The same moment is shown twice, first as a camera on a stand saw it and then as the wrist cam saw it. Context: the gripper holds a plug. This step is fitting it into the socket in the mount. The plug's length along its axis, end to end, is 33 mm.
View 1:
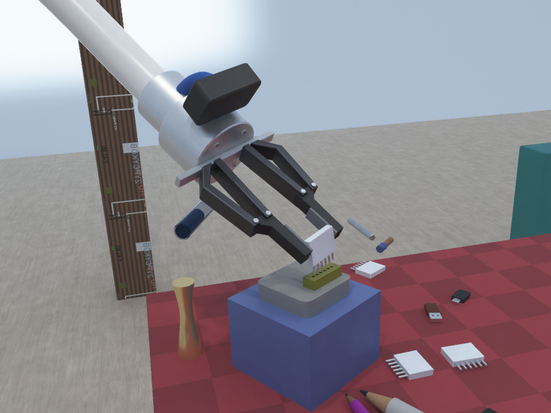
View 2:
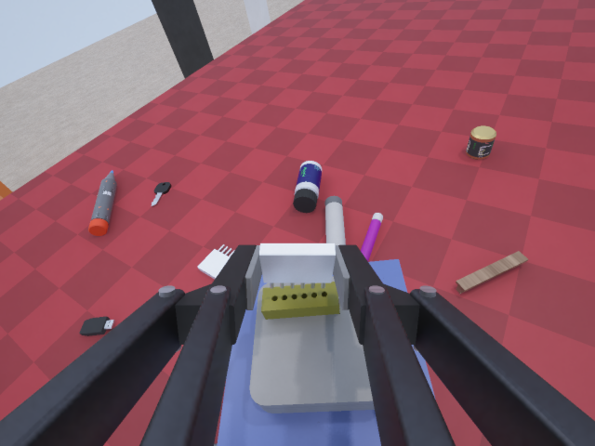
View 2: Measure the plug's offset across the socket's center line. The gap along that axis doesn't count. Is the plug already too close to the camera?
No
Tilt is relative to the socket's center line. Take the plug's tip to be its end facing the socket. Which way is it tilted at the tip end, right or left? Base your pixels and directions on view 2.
left
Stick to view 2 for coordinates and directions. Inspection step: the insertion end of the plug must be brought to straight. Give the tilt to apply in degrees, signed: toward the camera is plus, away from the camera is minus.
6°
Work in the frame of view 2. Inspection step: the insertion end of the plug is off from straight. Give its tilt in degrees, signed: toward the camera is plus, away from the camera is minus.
-6°
